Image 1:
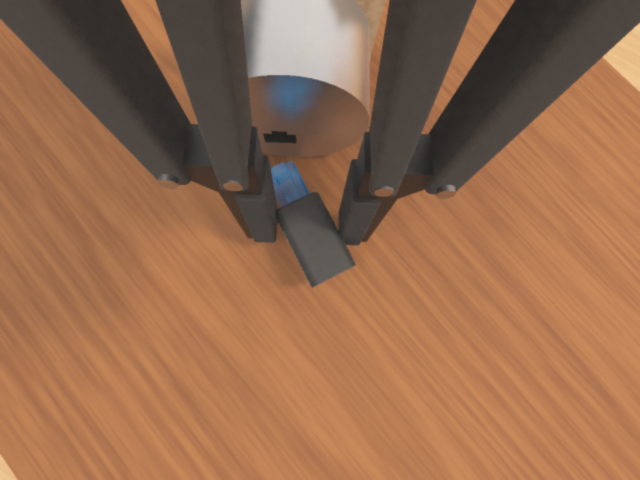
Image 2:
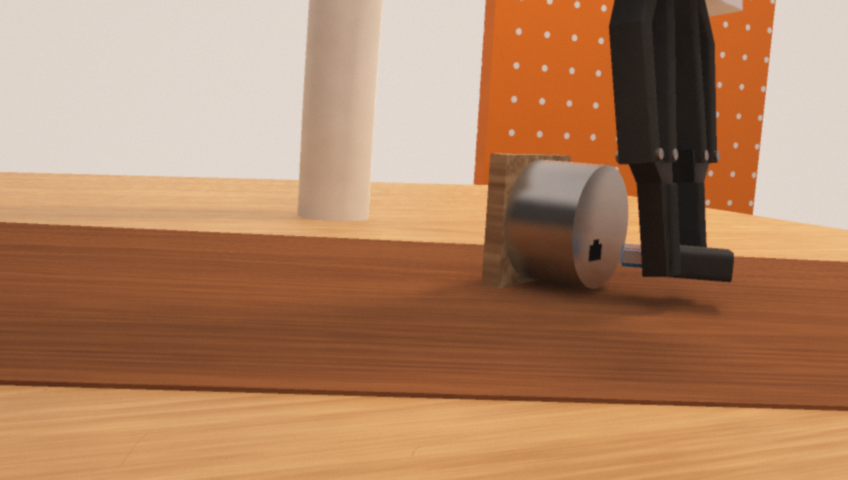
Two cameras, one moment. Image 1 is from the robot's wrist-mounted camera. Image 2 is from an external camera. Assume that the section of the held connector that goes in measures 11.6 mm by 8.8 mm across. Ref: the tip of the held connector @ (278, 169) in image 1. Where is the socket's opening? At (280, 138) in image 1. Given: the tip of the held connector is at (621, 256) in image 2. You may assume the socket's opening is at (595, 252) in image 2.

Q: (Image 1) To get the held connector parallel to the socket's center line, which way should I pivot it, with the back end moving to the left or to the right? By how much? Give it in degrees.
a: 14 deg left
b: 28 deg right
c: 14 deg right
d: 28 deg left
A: d

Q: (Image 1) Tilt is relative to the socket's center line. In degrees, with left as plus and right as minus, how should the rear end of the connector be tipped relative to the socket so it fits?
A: +28°

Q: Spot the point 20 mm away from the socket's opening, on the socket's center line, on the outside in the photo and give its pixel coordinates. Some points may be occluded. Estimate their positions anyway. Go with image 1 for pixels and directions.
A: (277, 189)

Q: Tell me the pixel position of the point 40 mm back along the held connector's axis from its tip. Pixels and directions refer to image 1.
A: (327, 265)

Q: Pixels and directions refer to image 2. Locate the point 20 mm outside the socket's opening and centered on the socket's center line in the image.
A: (638, 258)

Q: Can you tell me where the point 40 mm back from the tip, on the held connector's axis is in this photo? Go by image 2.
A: (717, 264)

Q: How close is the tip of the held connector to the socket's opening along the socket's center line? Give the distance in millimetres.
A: 12.4 mm

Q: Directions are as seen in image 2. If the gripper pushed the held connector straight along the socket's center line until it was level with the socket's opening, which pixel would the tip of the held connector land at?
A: (595, 252)

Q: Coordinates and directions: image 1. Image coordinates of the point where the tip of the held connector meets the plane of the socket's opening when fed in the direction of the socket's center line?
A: (280, 138)
